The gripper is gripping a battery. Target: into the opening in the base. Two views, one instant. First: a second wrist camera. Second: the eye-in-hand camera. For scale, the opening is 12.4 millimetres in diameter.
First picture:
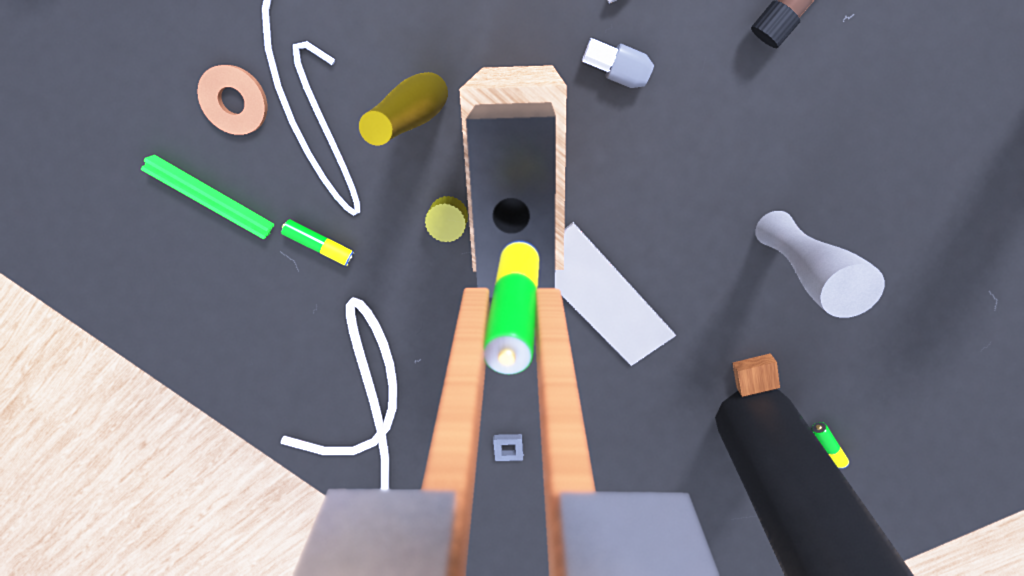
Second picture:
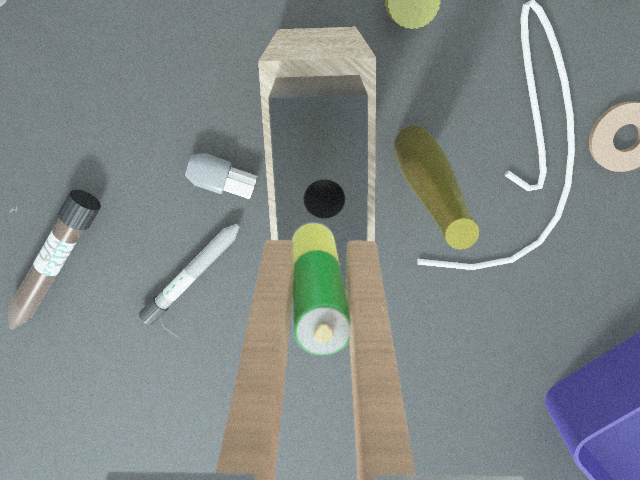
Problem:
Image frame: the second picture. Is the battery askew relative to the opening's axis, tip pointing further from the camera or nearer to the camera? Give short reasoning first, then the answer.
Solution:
Tip at (312, 241)
30 mm back along its center line: (319, 295)
If it were straight, that would be at (312, 303)
The difference has a component of 7.5 px nearer to the camera
At about 4.3 px/mm, that's 7.5 / 4.3 = 1.7 mm
Its tail end leans asin(1.7 / 30) = 3° that way, so its tip points further from the camera
Final answer: further

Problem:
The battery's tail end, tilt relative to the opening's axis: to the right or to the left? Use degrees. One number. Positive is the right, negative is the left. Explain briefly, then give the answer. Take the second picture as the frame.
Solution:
Tip at (312, 241)
30 mm back along its center line: (319, 295)
If it were straight, that would be at (312, 303)
The difference has a component of 7.2 px to the right
At about 4.97 px/mm, that's 7.2 / 4.97 = 1.4 mm
Its tail end leans asin(1.4 / 30) = 3° that way, so its tip points to the left
Final answer: +3

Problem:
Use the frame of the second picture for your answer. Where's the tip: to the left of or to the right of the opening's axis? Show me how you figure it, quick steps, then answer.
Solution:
Tip at (312, 241), opening at (324, 199)
Gap along the axis ≈ 31.9 mm
Pushed straight in, it lands at (313, 195)
Its miss has a component of 10.9 px to the left
Scale that way ≈ 3.36 px/mm
Offset = 10.9 / 3.36 = 3.2 mm
Final answer: left
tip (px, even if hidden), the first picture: (519, 257)
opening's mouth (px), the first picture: (511, 216)
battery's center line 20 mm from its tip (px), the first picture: (515, 294)
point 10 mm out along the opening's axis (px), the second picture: (324, 211)
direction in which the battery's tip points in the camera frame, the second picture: [-0.05, -0.36, 0.93]
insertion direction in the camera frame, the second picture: [-0.01, -0.42, 0.91]
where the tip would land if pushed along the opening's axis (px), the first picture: (521, 219)
